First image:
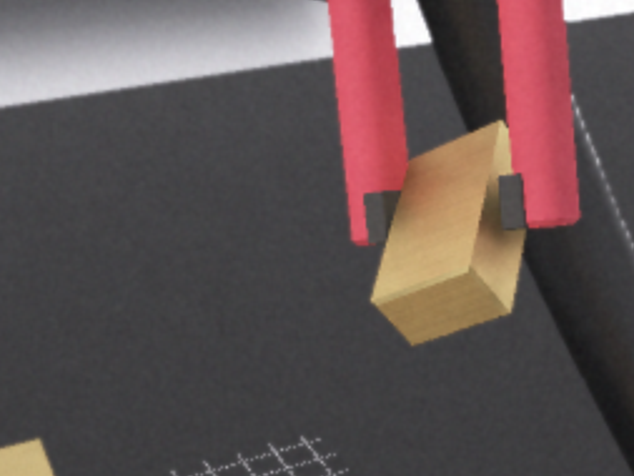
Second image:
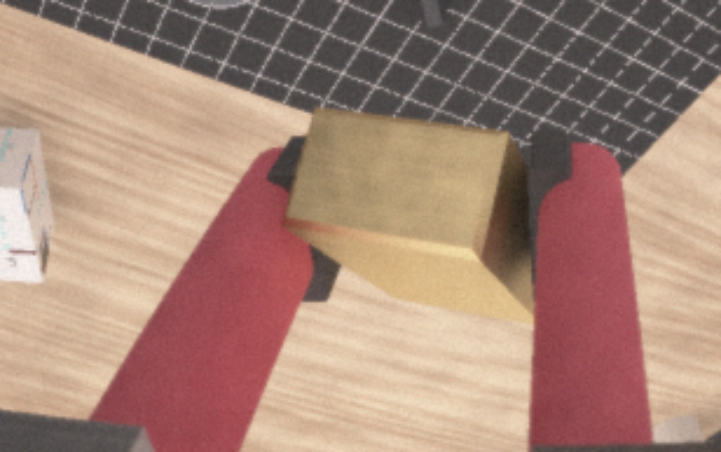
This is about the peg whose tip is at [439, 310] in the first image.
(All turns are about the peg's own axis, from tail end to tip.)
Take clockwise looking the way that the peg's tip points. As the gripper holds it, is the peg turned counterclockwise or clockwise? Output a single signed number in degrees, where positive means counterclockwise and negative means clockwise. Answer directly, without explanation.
-11
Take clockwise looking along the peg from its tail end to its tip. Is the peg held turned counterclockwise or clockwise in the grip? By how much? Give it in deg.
clockwise, 11 deg
